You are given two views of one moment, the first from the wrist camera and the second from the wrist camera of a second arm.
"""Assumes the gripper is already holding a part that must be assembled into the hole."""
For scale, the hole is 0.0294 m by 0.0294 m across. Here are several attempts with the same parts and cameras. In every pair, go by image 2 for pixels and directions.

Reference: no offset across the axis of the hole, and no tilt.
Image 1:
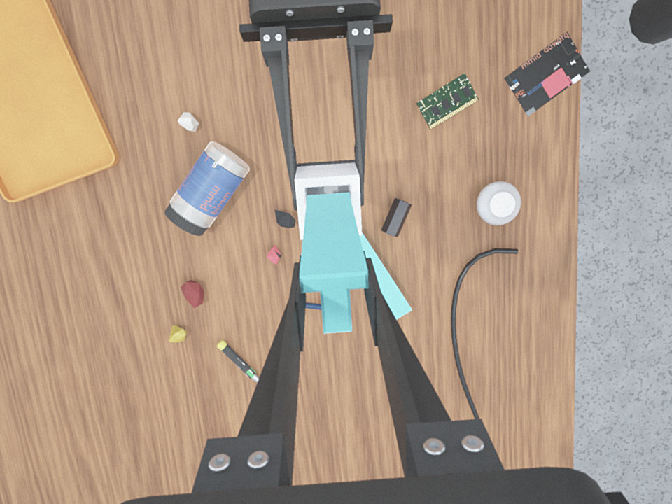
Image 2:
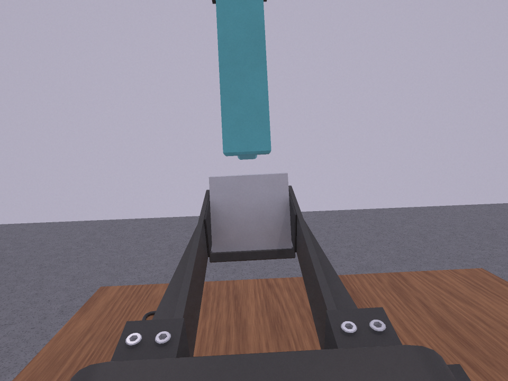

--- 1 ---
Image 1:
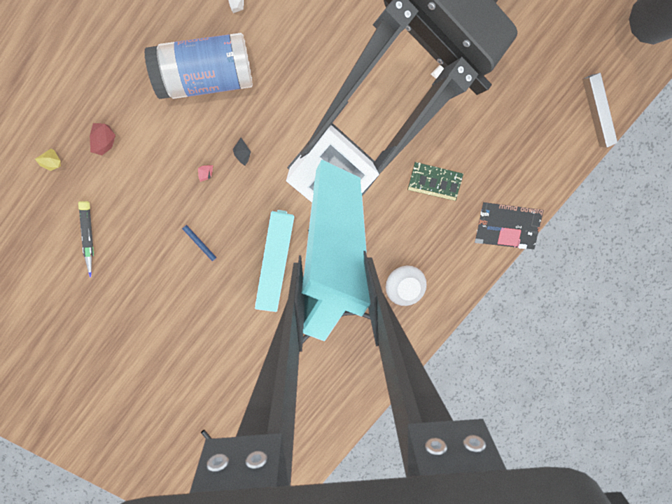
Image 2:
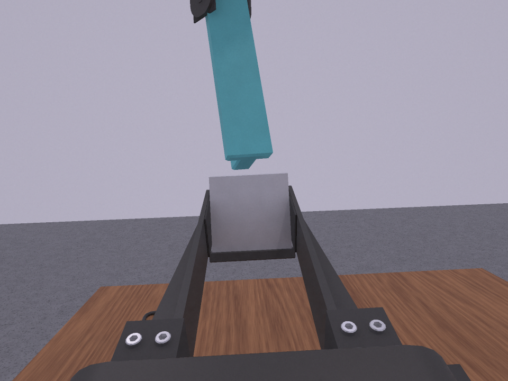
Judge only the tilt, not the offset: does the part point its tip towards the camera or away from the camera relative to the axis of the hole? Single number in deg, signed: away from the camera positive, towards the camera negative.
-10
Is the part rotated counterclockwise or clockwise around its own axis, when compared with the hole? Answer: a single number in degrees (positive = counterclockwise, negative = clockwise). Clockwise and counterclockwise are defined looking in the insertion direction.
+15
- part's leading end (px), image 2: [245, 163]

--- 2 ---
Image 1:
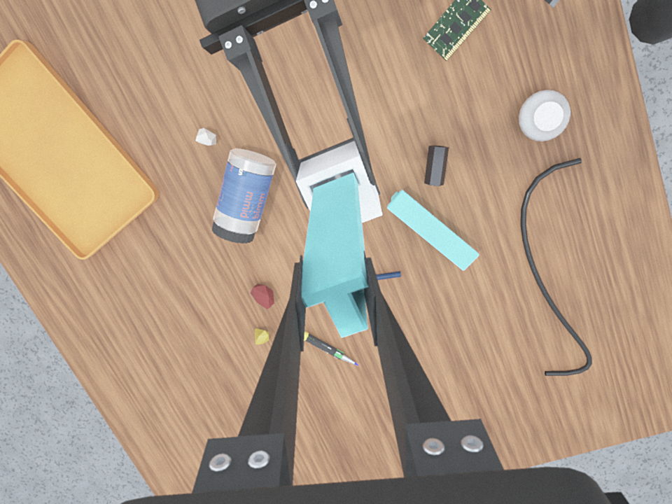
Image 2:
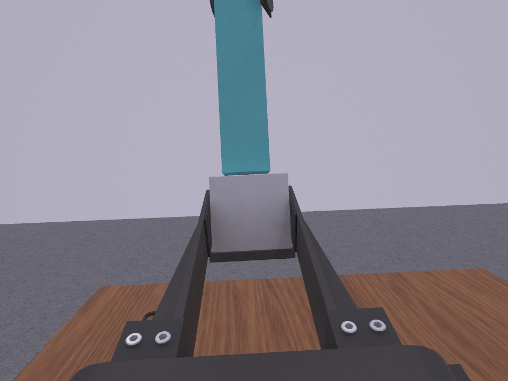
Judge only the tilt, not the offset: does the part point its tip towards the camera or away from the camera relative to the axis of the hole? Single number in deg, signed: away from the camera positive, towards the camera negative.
-1
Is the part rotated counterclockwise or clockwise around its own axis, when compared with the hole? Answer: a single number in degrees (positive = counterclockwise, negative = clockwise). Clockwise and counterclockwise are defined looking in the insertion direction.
0
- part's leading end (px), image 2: [246, 175]

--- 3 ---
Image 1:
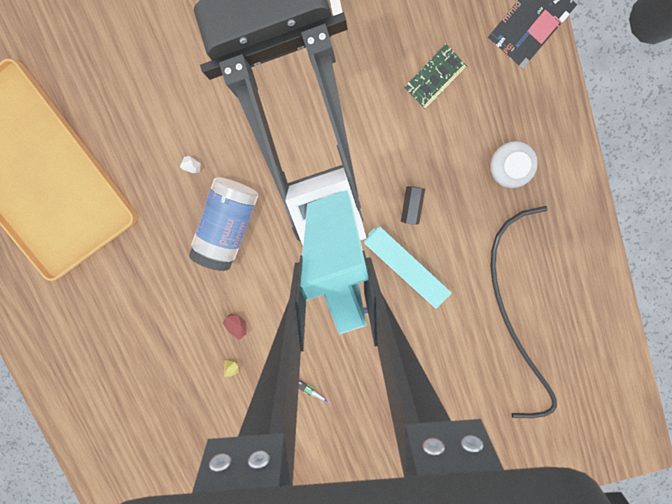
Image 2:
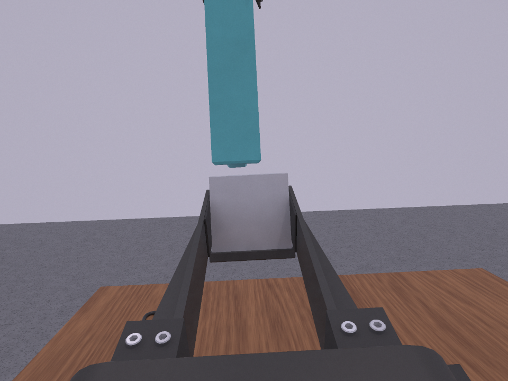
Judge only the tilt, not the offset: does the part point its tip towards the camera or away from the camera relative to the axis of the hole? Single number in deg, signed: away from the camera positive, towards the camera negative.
0
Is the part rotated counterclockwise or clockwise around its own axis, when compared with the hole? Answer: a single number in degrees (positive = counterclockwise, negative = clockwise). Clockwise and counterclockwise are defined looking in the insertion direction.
+1
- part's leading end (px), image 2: [236, 165]

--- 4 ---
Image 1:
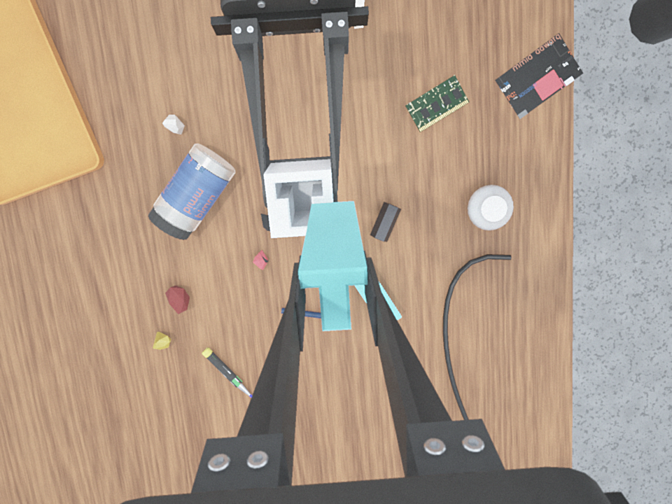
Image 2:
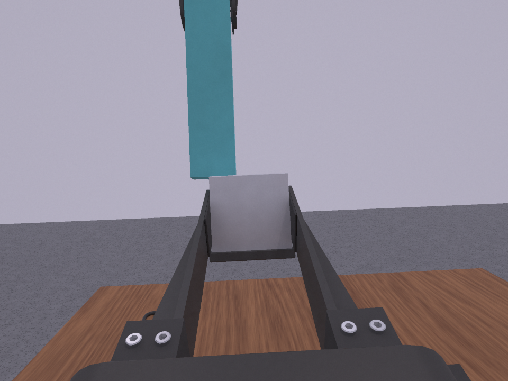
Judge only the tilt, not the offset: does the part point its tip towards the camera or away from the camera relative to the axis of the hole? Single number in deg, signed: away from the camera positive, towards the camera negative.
+2
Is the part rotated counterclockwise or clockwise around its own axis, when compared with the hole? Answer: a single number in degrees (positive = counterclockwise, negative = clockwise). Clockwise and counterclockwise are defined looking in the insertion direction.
0
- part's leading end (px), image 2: [215, 179]
